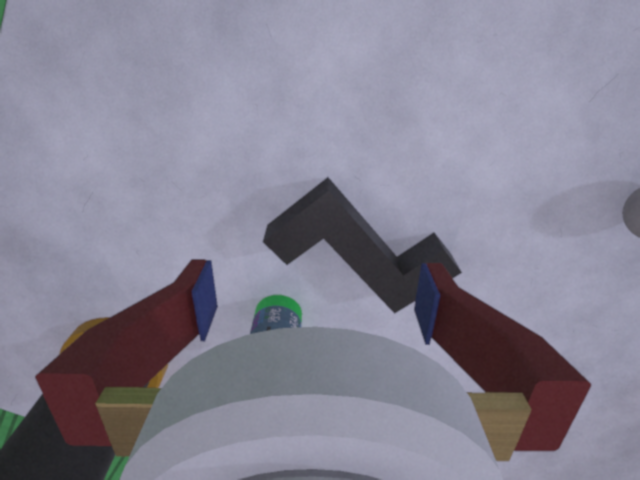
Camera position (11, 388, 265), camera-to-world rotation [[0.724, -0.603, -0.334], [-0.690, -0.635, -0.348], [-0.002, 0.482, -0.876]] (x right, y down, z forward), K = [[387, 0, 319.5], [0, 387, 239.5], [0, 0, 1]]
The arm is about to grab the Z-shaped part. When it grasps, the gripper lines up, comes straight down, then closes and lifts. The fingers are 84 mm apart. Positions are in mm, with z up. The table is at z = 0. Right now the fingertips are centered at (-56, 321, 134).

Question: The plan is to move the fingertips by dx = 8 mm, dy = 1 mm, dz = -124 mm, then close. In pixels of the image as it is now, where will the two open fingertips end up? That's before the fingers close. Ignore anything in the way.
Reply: (264, 171) and (386, 174)

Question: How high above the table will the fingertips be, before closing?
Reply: 10 mm

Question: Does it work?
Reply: No

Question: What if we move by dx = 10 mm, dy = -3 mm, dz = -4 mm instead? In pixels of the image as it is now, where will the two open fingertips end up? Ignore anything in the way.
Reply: (237, 269) and (437, 272)

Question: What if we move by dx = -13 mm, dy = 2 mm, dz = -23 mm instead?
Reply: (205, 268) and (381, 271)

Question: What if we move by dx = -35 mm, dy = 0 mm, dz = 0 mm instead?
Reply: (164, 328) and (353, 331)

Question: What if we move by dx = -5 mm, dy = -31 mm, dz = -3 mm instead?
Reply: (263, 326) and (448, 329)
